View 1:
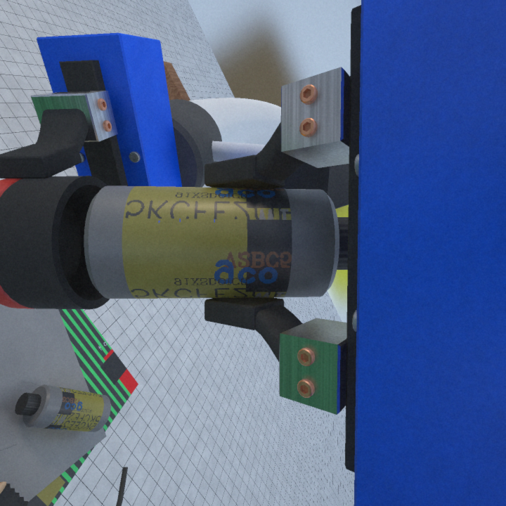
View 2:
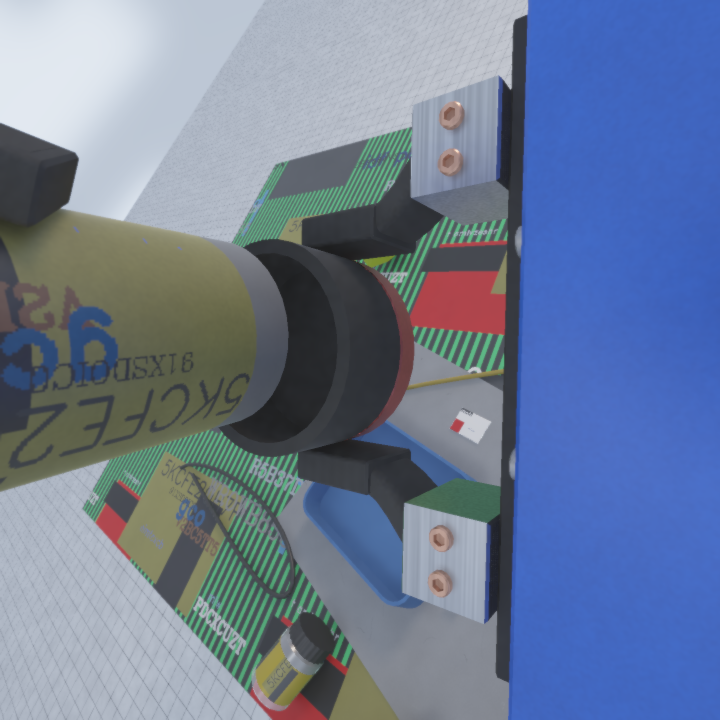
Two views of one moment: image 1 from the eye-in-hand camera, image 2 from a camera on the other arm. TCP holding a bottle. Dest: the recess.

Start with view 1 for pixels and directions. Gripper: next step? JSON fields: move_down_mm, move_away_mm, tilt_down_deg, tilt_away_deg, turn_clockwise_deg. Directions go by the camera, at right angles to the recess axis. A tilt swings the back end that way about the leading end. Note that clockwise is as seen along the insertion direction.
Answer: {"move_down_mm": 0.1, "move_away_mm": 6.0, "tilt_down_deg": 0, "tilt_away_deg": -8, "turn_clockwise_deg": 0}
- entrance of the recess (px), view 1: (96, 242)
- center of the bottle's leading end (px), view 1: (105, 242)
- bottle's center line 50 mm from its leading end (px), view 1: (255, 243)
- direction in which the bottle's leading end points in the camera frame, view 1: [-1.00, 0.00, -0.08]
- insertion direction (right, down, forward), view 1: [-1.00, 0.00, 0.07]
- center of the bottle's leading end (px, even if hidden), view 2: (220, 333)
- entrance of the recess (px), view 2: (261, 348)
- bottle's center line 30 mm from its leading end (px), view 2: (76, 340)
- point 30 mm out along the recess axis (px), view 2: (122, 345)
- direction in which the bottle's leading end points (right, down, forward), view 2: [0.45, -0.09, 0.89]
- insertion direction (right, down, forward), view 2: [0.56, -0.01, 0.83]
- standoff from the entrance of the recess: 7 mm
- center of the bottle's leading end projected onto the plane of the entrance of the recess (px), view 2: (245, 334)
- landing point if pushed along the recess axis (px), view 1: (86, 242)
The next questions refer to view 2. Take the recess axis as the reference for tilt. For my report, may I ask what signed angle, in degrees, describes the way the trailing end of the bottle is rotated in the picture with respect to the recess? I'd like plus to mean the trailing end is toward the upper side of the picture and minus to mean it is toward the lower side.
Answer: -4.2°
